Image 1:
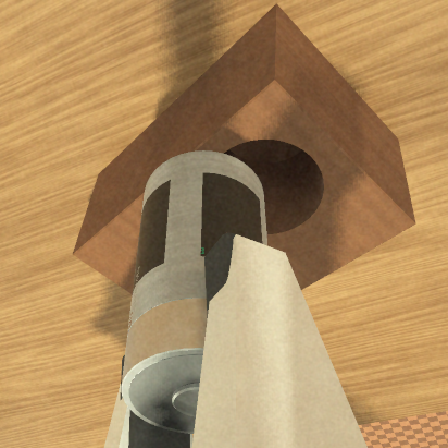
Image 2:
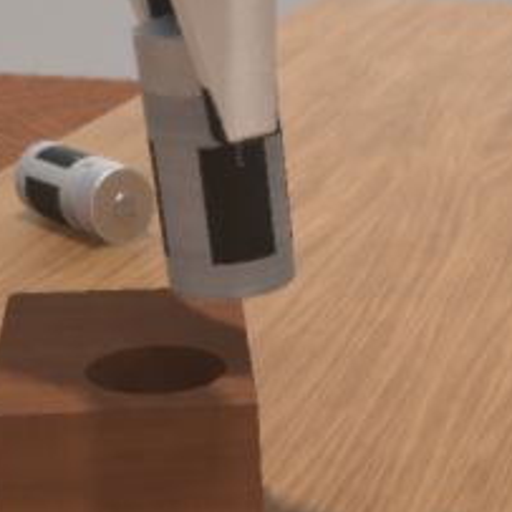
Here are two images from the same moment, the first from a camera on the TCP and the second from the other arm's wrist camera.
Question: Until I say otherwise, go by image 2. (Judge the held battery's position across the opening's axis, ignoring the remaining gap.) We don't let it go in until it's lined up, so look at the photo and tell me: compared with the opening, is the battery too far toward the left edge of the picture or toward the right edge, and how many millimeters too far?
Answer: Toward the right edge, 16.8 mm

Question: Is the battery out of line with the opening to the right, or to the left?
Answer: right

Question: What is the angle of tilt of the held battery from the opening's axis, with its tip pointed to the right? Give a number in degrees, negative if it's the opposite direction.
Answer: 3.8

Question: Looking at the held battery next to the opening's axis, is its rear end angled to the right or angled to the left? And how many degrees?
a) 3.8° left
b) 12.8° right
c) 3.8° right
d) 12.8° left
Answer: a

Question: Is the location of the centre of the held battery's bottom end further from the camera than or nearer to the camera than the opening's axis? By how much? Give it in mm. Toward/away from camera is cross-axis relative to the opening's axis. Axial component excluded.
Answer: 1.8 mm further

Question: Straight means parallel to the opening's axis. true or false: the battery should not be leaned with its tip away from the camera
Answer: true

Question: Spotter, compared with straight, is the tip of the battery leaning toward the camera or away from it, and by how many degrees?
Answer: Away from the camera, 2.1°
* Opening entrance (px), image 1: (264, 190)
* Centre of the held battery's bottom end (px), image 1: (203, 200)
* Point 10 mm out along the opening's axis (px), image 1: (263, 216)
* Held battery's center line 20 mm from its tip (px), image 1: (202, 266)
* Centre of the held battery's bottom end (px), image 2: (232, 279)
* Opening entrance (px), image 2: (156, 369)
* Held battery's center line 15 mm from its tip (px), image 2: (223, 206)
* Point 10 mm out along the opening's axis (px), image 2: (152, 322)
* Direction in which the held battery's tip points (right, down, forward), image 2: [0.04, 0.85, 0.53]
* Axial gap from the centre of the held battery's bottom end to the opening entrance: 18.0 mm
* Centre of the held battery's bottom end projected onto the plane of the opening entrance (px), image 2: (237, 362)
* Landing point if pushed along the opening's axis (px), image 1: (210, 151)
